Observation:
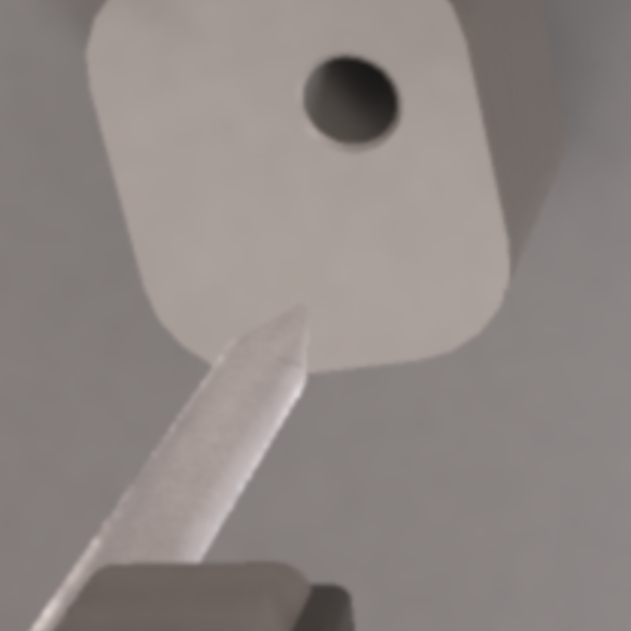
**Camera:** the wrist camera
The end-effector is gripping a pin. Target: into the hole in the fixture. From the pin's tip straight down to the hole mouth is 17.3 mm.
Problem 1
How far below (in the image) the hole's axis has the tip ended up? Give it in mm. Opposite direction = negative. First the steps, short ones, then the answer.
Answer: Tip at (302, 309), hole at (348, 103)
Gap along the axis ≈ 17.3 mm
Pushed straight in, it lands at (370, 203)
Its miss has a component of 100.9 px down in the image
Scale that way ≈ 12.15 px/mm
Offset = 100.9 / 12.15 = 8.3 mm
Final answer: 8.3
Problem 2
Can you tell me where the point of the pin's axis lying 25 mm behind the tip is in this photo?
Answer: (168, 518)
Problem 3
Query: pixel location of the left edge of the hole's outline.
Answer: (300, 103)
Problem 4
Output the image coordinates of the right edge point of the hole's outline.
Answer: (395, 103)
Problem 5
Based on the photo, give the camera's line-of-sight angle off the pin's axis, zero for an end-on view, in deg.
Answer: 32°
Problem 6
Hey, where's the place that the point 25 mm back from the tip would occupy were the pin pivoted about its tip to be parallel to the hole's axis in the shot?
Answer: (167, 517)
